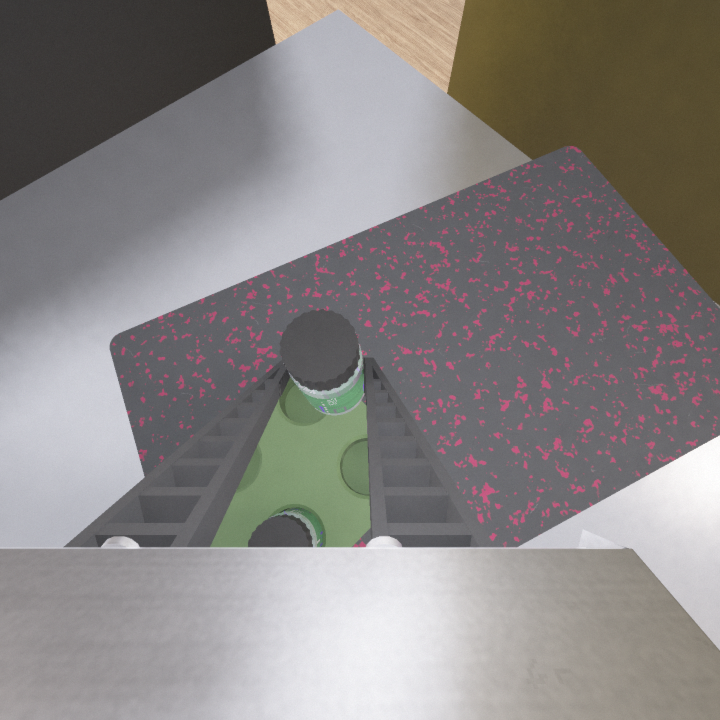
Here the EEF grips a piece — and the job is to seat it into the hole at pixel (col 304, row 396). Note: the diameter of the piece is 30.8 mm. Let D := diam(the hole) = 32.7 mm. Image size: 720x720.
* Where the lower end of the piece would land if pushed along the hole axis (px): (342, 403)

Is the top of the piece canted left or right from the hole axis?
Left

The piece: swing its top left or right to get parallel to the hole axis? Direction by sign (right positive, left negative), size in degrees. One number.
+2
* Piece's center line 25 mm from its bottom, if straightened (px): (331, 372)
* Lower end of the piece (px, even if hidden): (335, 386)

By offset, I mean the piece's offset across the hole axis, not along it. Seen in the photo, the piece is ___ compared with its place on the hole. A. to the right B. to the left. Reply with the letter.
A

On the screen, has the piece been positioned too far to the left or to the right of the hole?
It has been positioned too far to the right.

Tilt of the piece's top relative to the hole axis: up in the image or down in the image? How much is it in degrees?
2° up

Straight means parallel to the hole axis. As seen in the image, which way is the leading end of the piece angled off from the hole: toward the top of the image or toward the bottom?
bottom
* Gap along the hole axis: 42 mm
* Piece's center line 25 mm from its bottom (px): (329, 370)

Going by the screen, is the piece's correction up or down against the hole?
The correction is up on the screen.
